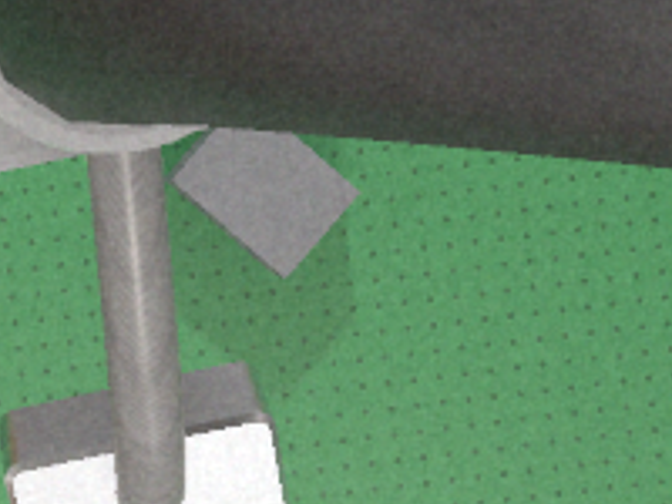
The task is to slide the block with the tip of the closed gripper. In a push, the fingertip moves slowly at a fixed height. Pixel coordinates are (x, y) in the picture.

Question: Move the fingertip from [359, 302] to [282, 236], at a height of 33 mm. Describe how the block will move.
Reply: It slides, and turns clockwise by about 20° (seen from above).
